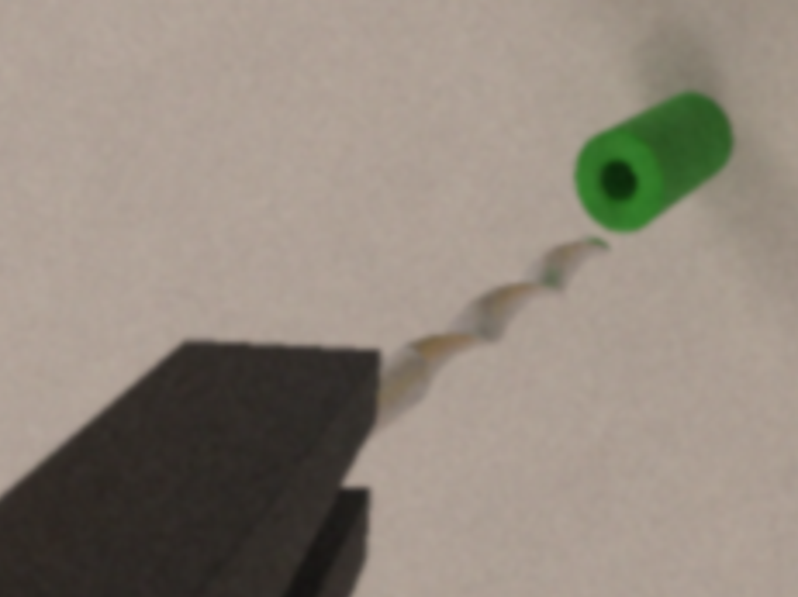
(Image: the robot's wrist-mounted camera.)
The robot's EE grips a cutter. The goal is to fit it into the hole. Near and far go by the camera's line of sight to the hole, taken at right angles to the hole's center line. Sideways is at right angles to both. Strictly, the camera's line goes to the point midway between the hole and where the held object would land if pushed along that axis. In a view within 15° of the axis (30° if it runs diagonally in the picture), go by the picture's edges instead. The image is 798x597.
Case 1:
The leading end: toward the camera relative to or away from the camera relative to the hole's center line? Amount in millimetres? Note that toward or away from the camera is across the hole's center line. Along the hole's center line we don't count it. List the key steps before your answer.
Leading end at (592, 245), hole at (616, 182)
Gap along the axis ≈ 5.5 mm
Pushed straight in, it lands at (612, 232)
Its miss has a component of 28.1 px away from the camera
Scale that way ≈ 6.32 px/mm
Offset = 28.1 / 6.32 = 4.4 mm
So: 4.4 mm away
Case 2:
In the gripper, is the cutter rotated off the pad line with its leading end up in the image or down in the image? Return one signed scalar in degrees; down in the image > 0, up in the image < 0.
0
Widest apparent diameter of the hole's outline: 43 px
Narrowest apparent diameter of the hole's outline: 36 px
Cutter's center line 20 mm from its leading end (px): (507, 306)
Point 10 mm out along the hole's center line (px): (580, 204)
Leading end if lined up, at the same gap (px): (597, 193)
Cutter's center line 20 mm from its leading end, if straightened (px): (506, 305)
